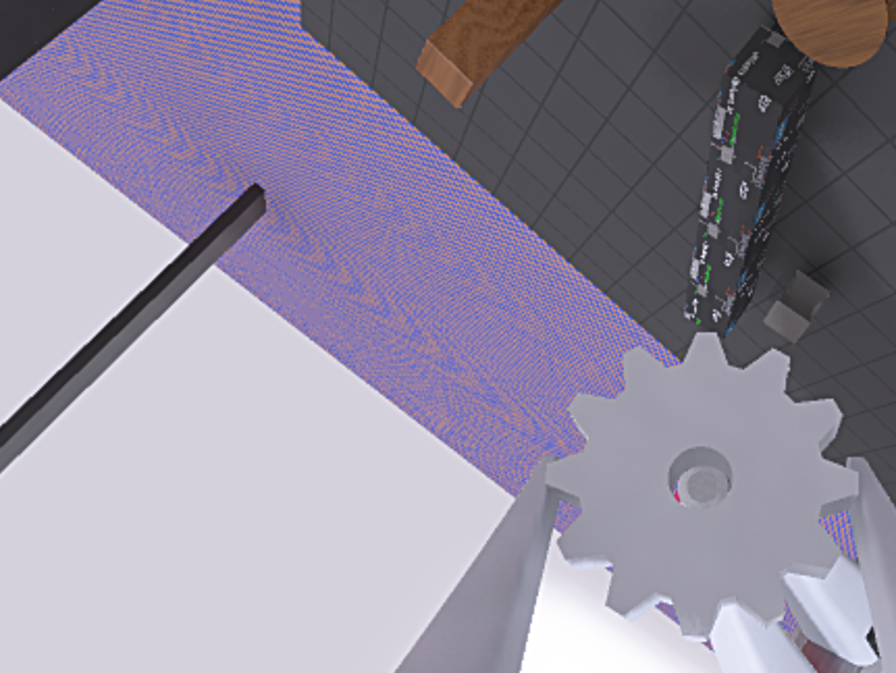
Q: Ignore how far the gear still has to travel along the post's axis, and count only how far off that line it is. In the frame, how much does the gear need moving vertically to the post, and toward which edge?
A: 2.2 mm, toward the top edge
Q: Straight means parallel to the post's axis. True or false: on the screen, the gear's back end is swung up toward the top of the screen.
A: True
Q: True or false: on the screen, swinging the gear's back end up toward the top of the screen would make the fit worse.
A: True
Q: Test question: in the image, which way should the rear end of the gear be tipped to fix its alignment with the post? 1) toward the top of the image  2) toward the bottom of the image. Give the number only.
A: 2
